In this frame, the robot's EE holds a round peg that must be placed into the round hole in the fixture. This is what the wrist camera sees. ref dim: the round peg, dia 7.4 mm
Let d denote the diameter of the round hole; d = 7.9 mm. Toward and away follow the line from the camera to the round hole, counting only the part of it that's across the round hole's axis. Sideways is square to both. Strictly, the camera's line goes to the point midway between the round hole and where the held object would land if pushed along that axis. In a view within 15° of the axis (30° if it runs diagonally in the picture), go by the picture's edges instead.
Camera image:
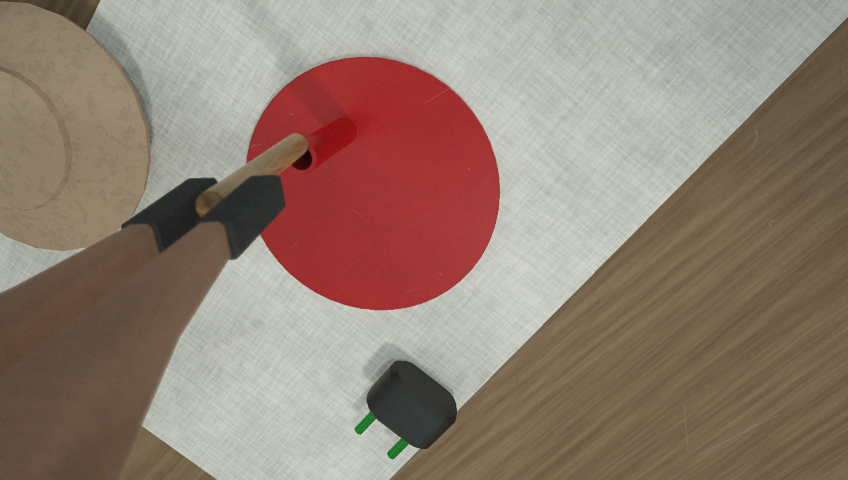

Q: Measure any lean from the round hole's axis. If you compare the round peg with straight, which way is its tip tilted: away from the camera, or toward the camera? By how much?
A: Away from the camera, 3.2 degrees

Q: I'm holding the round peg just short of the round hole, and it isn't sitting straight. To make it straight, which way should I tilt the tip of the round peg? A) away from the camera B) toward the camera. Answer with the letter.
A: B

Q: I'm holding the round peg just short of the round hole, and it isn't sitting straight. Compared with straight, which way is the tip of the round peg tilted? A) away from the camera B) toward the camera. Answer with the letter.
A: A

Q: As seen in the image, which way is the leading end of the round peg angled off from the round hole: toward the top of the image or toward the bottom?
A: top

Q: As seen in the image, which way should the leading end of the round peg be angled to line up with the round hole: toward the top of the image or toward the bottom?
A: bottom

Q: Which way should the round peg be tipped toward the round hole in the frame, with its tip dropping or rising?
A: dropping

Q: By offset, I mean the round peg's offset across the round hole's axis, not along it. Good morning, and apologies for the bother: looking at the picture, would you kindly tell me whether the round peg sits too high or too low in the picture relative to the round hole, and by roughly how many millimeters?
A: Too high, by 4.3 mm

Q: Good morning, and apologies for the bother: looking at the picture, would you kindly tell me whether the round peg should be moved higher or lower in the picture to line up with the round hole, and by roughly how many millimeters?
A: Lower, by 4.3 mm
